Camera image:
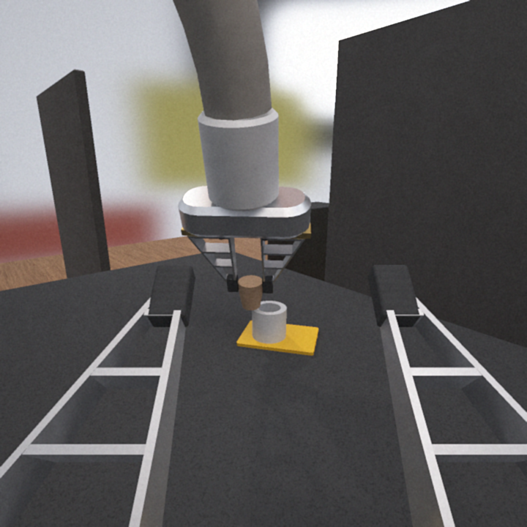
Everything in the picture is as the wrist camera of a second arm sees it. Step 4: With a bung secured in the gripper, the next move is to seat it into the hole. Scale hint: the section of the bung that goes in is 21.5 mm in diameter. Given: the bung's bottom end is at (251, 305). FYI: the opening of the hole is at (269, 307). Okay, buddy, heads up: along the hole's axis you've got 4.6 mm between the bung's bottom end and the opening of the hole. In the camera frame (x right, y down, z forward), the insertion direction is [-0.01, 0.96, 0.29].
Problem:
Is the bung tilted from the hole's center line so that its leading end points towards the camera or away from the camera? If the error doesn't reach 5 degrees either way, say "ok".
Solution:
away

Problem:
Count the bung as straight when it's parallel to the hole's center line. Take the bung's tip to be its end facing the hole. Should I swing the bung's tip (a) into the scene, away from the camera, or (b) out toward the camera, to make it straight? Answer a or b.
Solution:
b

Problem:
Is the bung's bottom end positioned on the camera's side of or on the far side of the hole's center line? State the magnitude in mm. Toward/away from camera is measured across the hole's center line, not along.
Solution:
Can't tell exactly from this view: probably between 13.0 mm to the camera's side and 2.0 mm to the camera's side. I'd look again from closer, or from another side.

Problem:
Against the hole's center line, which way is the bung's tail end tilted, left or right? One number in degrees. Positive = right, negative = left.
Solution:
-1

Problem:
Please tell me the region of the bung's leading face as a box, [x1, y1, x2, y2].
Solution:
[242, 300, 260, 310]

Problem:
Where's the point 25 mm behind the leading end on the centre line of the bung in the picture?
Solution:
(250, 282)

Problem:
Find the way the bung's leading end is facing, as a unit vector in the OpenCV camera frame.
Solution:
[0.01, 0.89, 0.45]

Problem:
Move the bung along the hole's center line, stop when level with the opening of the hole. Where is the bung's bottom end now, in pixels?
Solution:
(251, 309)

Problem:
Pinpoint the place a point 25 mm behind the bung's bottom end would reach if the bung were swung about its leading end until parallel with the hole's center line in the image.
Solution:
(251, 280)
